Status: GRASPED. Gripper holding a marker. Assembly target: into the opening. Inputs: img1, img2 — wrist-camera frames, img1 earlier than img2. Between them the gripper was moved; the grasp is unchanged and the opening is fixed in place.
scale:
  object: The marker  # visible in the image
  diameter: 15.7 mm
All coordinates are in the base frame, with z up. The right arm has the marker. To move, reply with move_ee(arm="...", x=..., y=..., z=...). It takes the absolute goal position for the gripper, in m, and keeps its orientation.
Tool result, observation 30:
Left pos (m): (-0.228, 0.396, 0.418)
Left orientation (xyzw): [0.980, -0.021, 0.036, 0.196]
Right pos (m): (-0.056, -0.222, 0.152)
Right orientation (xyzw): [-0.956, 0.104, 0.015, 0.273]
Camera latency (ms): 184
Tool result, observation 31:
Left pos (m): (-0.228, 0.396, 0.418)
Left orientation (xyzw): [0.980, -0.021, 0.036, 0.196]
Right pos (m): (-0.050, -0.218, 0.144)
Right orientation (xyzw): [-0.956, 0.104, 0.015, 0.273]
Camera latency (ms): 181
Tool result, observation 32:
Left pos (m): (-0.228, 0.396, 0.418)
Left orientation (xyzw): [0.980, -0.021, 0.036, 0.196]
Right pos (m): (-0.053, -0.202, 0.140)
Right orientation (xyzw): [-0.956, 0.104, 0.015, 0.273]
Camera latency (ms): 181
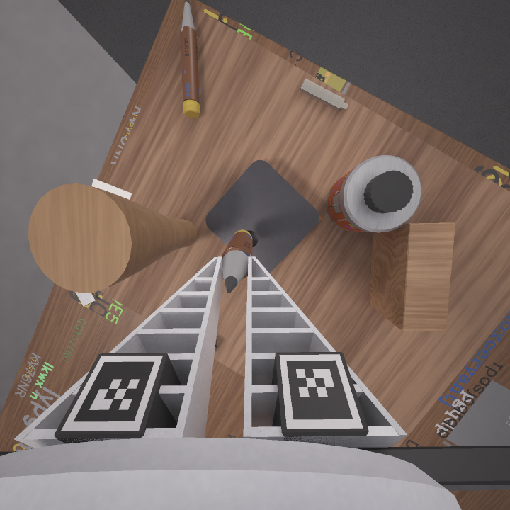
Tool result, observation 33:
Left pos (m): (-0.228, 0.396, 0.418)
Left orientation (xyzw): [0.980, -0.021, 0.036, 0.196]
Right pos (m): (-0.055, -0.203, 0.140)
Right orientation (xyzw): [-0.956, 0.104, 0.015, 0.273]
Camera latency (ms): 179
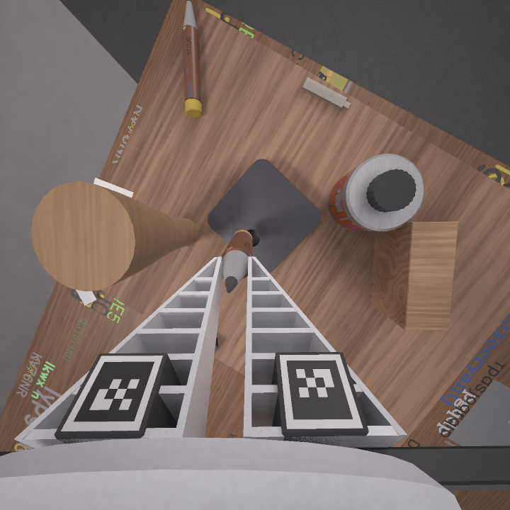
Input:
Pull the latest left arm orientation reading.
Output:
[0.980, -0.021, 0.036, 0.196]
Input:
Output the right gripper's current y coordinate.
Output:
-0.203 m
